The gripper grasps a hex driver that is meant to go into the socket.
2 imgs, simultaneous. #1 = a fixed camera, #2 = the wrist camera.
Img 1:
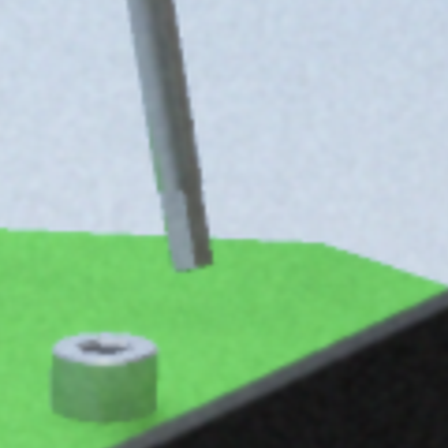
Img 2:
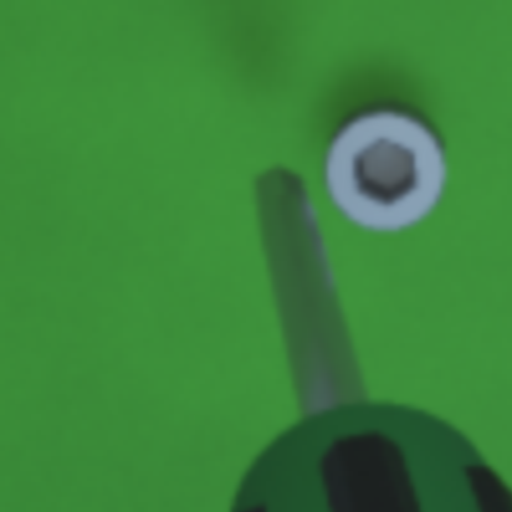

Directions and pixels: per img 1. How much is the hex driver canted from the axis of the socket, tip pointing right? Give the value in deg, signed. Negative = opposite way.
10
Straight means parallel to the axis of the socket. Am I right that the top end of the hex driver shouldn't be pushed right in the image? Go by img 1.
No
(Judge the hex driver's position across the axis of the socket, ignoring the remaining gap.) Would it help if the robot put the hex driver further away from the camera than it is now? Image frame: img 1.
No
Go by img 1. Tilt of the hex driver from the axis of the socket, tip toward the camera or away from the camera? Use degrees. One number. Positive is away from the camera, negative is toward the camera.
-5
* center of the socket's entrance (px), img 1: (104, 346)
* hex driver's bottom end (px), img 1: (192, 267)
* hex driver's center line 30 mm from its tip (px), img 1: (154, 24)
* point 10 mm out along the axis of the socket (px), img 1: (106, 267)
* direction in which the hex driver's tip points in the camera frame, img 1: [0.19, 0.94, 0.28]
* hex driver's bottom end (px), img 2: (278, 189)
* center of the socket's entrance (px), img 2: (385, 172)
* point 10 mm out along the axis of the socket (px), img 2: (381, 191)
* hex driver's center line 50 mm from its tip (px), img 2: (328, 381)
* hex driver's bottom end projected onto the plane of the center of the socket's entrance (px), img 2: (285, 170)
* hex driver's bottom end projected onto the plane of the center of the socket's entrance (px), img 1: (191, 343)
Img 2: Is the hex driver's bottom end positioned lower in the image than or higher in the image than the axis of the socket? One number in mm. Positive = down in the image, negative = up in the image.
-0.2
